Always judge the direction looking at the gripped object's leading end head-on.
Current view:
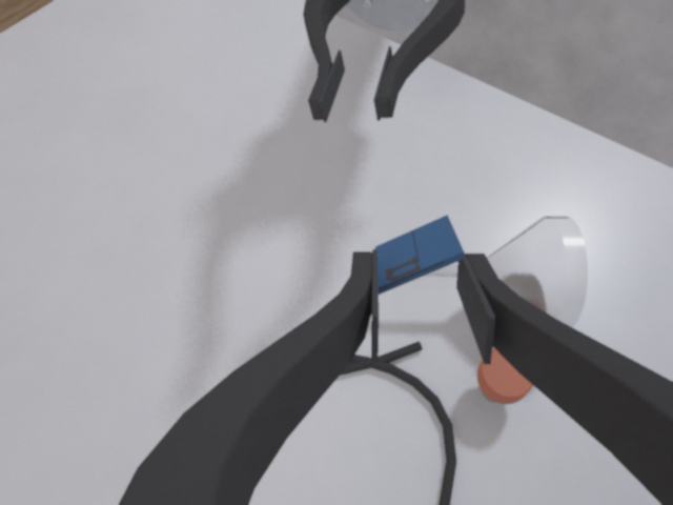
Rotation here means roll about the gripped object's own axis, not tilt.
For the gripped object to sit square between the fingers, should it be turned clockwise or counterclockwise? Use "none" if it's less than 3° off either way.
Counterclockwise
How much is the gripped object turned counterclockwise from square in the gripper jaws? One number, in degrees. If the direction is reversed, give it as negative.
-26
